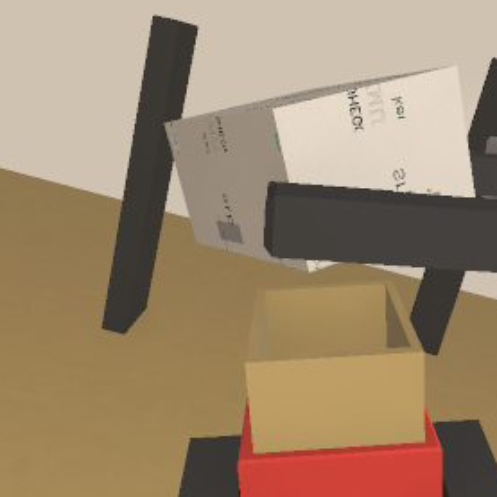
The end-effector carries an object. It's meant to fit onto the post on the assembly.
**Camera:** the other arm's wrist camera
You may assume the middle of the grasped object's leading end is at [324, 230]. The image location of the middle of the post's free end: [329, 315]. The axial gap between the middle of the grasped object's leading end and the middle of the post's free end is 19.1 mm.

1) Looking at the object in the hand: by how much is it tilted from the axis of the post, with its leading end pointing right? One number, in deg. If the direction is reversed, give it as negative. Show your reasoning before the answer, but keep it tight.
Leading end at [324, 230]
20 mm back along its center line: [304, 135]
If it were straight, that would be at [319, 133]
The difference has a component of 15.1 px left
At about 4.92 px/mm, that's 15.1 / 4.92 = 3.1 mm
Its back end leans asin(3.1 / 20) = 9° that way, so its leading end points right
Answer: 9
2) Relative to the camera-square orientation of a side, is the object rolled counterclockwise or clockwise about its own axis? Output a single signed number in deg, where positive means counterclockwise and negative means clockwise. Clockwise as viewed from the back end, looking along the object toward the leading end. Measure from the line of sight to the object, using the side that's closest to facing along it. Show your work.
Across its leading end, its midline runs from [244, 256] to [396, 206]
Square to the camera, that would run from [236, 248] to [411, 211]
So it's rolled about 28° counterclockwise
Answer: 28
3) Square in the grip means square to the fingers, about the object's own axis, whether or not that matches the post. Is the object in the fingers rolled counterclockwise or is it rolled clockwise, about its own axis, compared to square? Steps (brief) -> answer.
Across its leading end, its midline runs from [244, 256] to [396, 206]
Square in the fingers, that would run from [237, 248] to [411, 211]
So it's rolled about 28° counterclockwise
Answer: Counterclockwise
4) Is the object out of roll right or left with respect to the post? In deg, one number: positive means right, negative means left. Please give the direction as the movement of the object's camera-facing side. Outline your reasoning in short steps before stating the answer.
Across its leading end, its midline runs from [244, 256] to [396, 206]
Matched to the post, that would run from [236, 248] to [411, 211]
So it's rolled about 28° right
Answer: 28
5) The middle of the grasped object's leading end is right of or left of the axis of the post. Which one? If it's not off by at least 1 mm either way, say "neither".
neither
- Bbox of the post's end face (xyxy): [244, 280, 424, 362]
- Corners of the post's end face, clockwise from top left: [257, 288], [391, 280], [424, 351], [244, 362]
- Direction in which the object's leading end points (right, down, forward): [0.20, 0.92, 0.34]
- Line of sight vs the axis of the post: 72°
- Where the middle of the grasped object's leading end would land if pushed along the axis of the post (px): [328, 315]
